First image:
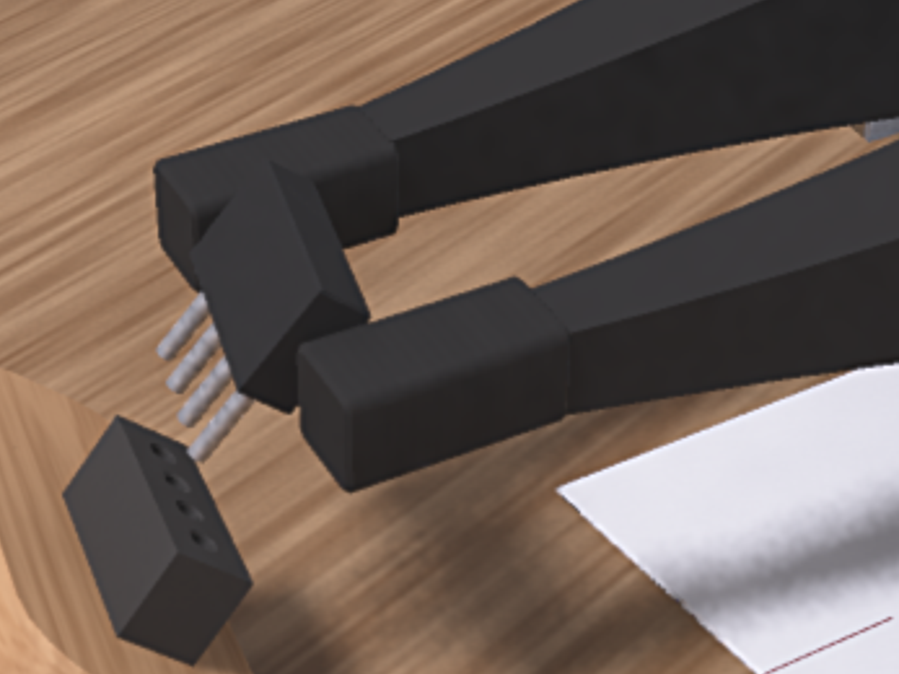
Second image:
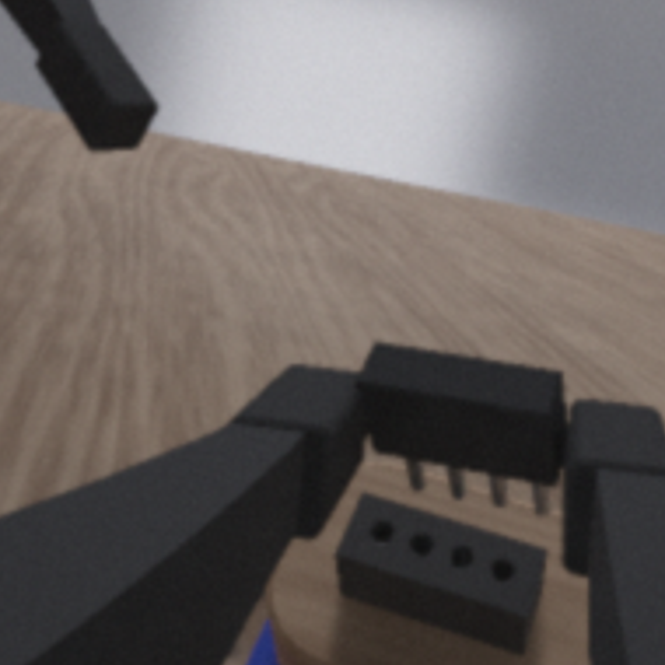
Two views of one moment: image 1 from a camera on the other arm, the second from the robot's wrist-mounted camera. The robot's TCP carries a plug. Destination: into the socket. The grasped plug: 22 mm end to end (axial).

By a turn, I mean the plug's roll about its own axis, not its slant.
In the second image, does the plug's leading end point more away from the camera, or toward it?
away
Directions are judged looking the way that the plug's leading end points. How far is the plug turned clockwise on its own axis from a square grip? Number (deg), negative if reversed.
+9
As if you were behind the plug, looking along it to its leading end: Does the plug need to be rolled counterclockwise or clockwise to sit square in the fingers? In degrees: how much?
counterclockwise, 9°
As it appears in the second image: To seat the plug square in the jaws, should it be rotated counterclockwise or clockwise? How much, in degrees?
counterclockwise, 9°
